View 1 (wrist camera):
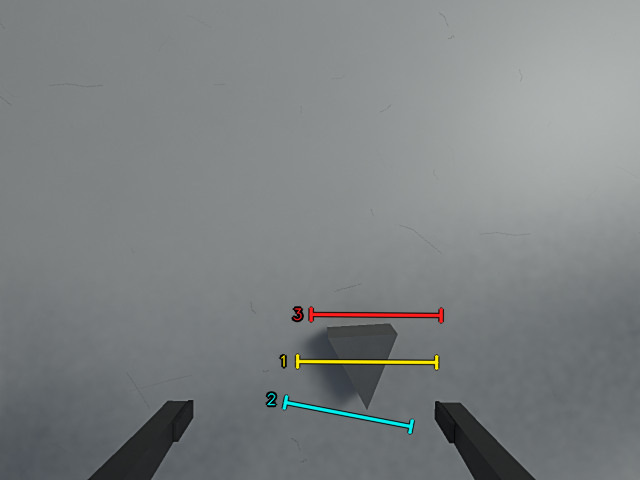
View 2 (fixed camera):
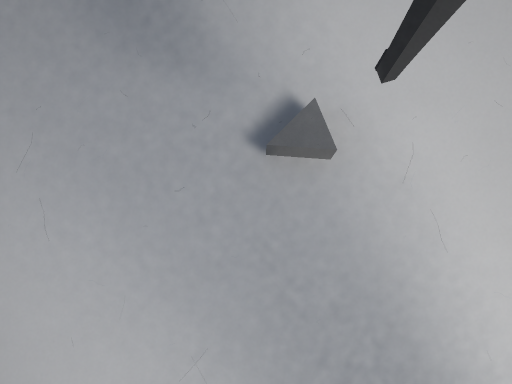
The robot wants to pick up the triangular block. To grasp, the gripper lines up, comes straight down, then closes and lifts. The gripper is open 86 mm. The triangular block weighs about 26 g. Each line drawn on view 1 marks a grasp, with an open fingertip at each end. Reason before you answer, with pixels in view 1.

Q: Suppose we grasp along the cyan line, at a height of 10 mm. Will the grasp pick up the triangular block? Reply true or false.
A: Open fingertips: [285, 402] and [411, 426]
Way in: clear.
Between the pads: nothing. They close 10 mm to the side of it.
Answer: false
